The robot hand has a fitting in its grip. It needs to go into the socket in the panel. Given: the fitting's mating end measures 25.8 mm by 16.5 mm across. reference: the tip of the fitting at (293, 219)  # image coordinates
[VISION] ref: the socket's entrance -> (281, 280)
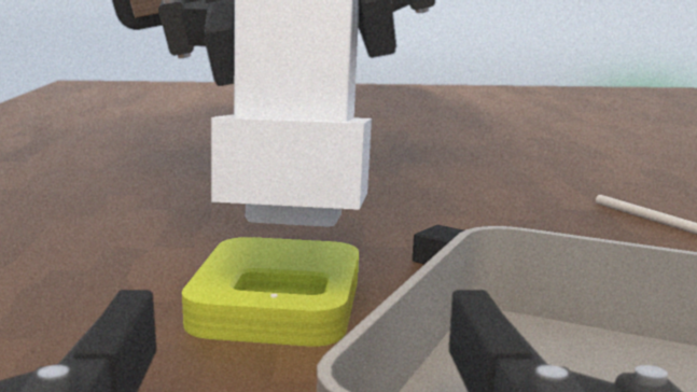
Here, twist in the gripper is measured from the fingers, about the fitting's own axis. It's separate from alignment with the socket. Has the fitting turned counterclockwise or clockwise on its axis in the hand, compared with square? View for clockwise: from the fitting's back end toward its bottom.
Clockwise

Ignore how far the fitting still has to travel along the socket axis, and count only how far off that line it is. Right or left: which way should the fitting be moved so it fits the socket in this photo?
left

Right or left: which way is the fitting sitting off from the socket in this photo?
right

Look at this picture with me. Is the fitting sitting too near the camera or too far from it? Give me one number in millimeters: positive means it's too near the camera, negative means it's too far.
+7.0 mm

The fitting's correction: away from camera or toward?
Away from the camera.

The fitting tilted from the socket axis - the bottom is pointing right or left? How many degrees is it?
1° left

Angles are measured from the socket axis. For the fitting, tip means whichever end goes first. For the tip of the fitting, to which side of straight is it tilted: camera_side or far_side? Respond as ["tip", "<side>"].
["tip", "camera_side"]
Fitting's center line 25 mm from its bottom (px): (296, 130)
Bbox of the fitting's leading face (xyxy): [245, 213, 339, 226]
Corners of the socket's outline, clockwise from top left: (243, 268), (329, 273), (322, 294), (230, 288)
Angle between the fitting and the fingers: 73°
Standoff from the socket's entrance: 21.2 mm
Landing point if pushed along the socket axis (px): (293, 289)
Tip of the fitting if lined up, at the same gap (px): (281, 213)
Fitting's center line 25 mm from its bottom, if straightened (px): (294, 131)
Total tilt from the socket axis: 7°
